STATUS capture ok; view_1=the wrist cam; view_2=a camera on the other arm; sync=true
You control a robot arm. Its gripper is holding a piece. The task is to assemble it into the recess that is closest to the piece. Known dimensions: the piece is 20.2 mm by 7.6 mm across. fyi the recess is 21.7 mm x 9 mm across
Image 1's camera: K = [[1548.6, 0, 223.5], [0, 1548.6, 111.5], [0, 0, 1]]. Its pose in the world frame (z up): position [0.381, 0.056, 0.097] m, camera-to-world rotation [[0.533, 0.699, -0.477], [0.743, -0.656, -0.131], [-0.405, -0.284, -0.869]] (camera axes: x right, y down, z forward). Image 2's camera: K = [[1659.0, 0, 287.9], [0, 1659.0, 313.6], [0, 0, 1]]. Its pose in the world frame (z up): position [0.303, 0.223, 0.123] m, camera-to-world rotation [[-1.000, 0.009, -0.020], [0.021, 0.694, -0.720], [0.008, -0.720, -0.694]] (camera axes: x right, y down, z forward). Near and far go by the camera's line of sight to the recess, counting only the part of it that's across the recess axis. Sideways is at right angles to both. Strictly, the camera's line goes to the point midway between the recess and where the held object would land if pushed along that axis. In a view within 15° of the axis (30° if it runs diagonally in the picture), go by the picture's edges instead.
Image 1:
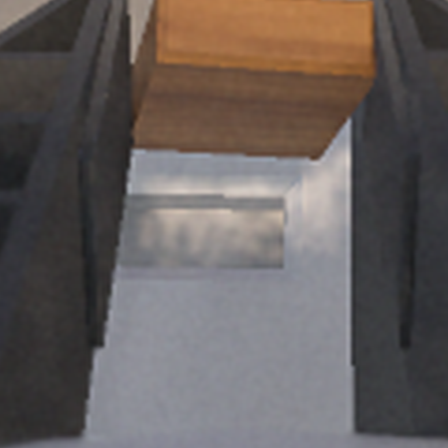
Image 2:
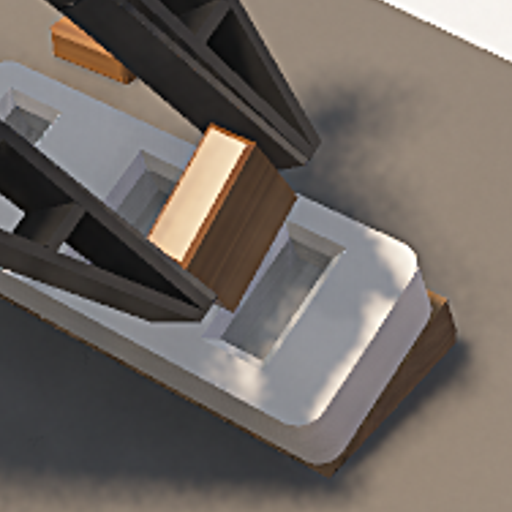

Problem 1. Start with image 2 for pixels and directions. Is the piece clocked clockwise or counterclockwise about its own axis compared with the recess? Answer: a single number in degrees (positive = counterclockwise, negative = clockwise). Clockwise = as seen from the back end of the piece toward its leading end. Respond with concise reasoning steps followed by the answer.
Across its leading end, its midline runs from [217, 299] to [276, 193]
Matched to the recess, that would run from [216, 299] to [277, 194]
So it's rolled about 1° counterclockwise
=> 1
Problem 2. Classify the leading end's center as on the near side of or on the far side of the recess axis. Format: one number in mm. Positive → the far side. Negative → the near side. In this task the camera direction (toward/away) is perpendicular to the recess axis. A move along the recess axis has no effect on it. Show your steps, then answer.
Image 2: leading end at [247, 246], recess at [273, 293]
Image 1: leading end at [222, 123], recess at [194, 226]
Let g be the gap along the axis, d the offset away from image 2's camera, and s the offset to the right in image 2
s ≈ -0.5 mm
In image 2 it looks 8.1 mm out along the axis: 0.51 g + 0.86 d = 8.1
In image 1 it looks 10.2 mm out along the axis: 0.23 g - 0.72 d + 0.66 s = 10.2
Solving: g = 26.4 mm, d = -6.2 mm
=> -6.2
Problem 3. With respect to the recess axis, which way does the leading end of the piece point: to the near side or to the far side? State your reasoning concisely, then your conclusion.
If it were straight, the piece would be seen about 33° from end-on
It's seen about 24° from end-on
Its back end leans 33 - 24 = 9° to the near side, so its leading end points to the far side
=> Far side
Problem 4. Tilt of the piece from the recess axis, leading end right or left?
Right
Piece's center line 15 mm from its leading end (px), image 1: [250, 68]
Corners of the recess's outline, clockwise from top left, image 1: [105, 188], [285, 192], [284, 265], [102, 262]
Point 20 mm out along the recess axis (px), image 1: [187, 183]
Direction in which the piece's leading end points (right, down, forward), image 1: [-0.18, 0.36, 0.92]
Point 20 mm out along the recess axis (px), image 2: [244, 234]
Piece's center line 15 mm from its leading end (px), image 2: [217, 215]
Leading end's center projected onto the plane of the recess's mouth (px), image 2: [285, 322]
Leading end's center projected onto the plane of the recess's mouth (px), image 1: [226, 187]
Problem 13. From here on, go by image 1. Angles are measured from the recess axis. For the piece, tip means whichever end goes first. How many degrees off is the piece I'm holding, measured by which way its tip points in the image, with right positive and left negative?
-11°
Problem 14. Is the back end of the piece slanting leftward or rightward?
It slants rightward.
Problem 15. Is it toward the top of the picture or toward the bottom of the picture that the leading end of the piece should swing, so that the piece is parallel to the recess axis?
Up
